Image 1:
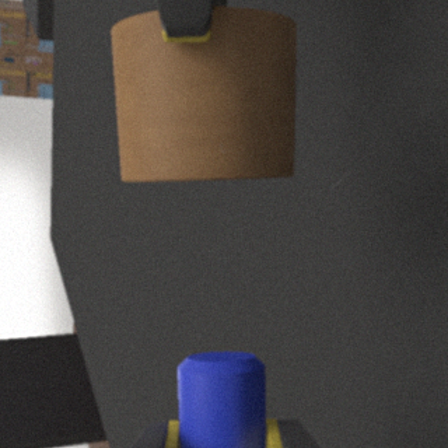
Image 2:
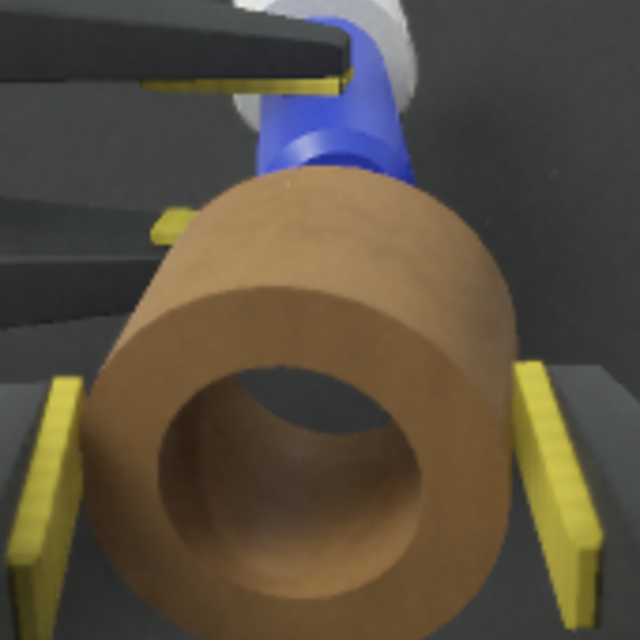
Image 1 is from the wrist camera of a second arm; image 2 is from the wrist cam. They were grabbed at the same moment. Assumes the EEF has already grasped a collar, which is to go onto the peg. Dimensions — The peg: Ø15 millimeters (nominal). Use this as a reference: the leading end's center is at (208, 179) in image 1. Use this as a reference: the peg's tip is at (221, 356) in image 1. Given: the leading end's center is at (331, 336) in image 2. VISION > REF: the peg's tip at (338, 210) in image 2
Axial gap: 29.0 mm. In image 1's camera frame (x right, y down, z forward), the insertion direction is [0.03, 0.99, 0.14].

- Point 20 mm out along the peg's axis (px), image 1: (218, 236)
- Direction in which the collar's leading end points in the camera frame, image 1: [0.03, 0.95, 0.30]
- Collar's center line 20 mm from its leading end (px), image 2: (291, 476)
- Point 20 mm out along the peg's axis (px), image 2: (348, 301)
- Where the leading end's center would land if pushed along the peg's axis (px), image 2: (320, 197)
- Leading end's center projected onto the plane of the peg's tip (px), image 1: (213, 358)
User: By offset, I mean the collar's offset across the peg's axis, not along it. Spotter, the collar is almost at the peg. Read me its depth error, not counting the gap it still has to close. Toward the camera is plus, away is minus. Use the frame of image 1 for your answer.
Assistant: +1.6 mm
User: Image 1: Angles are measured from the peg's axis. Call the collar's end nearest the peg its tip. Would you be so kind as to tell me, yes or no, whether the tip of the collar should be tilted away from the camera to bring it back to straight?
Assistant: No
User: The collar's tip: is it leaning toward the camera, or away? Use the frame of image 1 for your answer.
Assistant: away
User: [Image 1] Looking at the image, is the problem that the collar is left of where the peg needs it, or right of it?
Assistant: It's left of it.
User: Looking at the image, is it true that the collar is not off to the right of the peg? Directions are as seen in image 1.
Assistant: Yes
